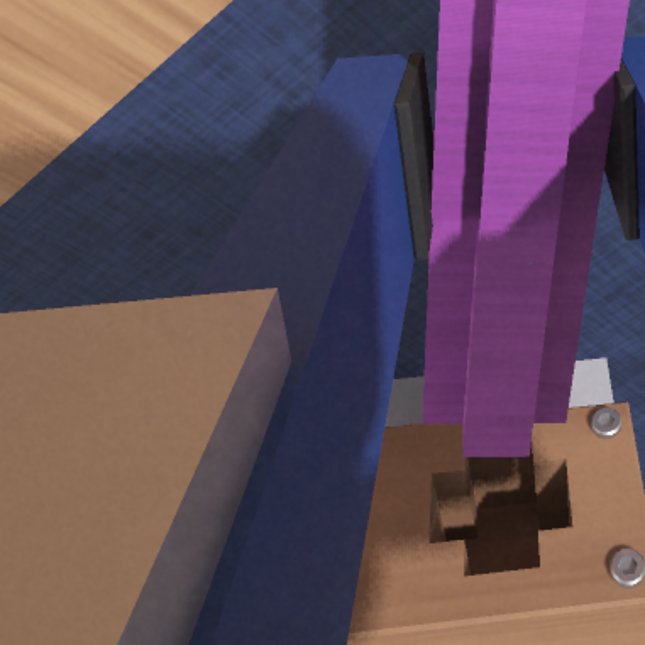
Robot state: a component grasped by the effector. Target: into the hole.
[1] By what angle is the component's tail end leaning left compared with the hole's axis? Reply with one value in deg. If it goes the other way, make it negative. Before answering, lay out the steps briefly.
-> Tip at [493, 403]
50 mm back along its center line: [517, 152]
If it were straight, that would be at [464, 183]
The difference has a component of 58.4 px right
At about 7.19 px/mm, that's 58.4 / 7.19 = 8.1 mm
Its tail end leans asin(8.1 / 50) = 9° that way, so its tip points left
Final answer: -9
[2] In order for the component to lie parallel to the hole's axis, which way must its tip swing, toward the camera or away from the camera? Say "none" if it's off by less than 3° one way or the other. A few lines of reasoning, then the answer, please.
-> Tip at [493, 403]
50 mm back along its center line: [517, 152]
If it were straight, that would be at [464, 183]
The difference has a component of 29.5 px away from the camera
At about 4.63 px/mm, that's 29.5 / 4.63 = 6.4 mm
Its tail end leans asin(6.4 / 50) = 7° that way, so its tip points toward the camera
Final answer: away
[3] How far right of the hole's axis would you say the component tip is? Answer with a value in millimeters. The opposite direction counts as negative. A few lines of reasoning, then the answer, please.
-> Tip at [493, 403], hole at [500, 499]
Gap along the axis ≈ 32.3 mm
Pushed straight in, it lands at [507, 503]
Its miss has a component of 6.4 px right
Scale that way ≈ 5.24 px/mm
Offset = 6.4 / 5.24 = 1.2 mm
Final answer: +1.2
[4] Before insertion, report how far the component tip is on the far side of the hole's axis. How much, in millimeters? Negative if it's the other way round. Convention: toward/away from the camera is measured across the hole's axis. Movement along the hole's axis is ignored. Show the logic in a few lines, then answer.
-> Tip at [493, 403], hole at [500, 499]
Gap along the axis ≈ 32.3 mm
Pushed straight in, it lands at [507, 503]
Its miss has a component of 5.3 px toward the camera
Scale that way ≈ 4.99 px/mm
Offset = 5.3 / 4.99 = 1.1 mm
Final answer: -1.1
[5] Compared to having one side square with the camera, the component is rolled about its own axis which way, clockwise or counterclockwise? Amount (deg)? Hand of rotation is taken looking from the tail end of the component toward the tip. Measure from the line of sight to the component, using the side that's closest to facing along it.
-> counterclockwise, 6°
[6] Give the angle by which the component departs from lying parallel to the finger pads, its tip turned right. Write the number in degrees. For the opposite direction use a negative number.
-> -9
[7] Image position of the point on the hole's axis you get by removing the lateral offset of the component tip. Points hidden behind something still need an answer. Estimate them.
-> [486, 399]
